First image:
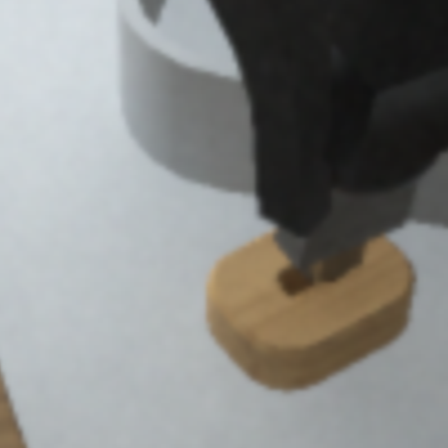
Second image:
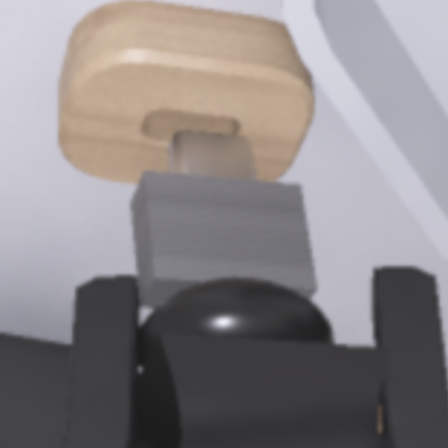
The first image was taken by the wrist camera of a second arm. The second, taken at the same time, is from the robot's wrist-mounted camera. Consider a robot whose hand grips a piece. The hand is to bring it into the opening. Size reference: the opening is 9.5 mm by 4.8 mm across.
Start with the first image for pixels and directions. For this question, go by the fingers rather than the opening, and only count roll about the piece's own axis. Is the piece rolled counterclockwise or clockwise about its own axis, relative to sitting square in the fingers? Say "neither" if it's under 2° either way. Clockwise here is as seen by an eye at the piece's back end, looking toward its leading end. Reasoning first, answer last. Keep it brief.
Across its leading end, its midline runs from x=322, y=256 to x=338, y=275
Square in the fingers, that would run from x=319, y=258 to x=341, y=273
So it's rolled about 19° clockwise
So: clockwise
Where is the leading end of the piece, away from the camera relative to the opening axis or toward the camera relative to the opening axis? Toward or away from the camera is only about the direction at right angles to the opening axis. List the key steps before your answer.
The first image: leading end at x=330, y=266, opening at x=314, y=273
The second image: leading end at x=209, y=143, opening at x=191, y=131
Let g be the gap along the axis, d the offset away from the first image's camera, and s the offset to the right in the first image
s ≈ 1.9 mm
In the first image it looks 1.1 mm out along the axis: 0.67 g + 0.75 d - 0.01 s = 1.1
In the second image it looks 1.3 mm out along the axis: 0.75 g - 0.36 d + 0.56 s = 1.3
Solving: g = 0.7 mm, d = 0.8 mm
So: away
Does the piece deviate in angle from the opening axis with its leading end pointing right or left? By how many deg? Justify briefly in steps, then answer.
Leading end at x=330, y=266
30 mm back along its center line: x=378, y=88
If it were straight, that would be at x=350, y=83
The difference has a component of 28.0 px right
At about 9.1 px/mm, that's 28.0 / 9.1 = 3.1 mm
Its back end leans asin(3.1 / 30) = 6° that way, so its leading end points left
So: left, 6°
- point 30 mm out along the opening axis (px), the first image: x=332, y=91
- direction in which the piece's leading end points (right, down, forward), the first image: [-0.12, 0.59, 0.80]
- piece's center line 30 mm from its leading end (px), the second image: x=243, y=409
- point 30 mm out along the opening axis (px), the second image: x=205, y=384
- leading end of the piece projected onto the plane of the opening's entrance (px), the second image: x=208, y=138
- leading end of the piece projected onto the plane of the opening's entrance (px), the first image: x=330, y=269
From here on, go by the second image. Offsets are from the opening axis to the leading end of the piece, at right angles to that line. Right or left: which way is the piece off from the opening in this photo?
It's off to the right.
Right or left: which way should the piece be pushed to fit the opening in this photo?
It should be pushed to the left.
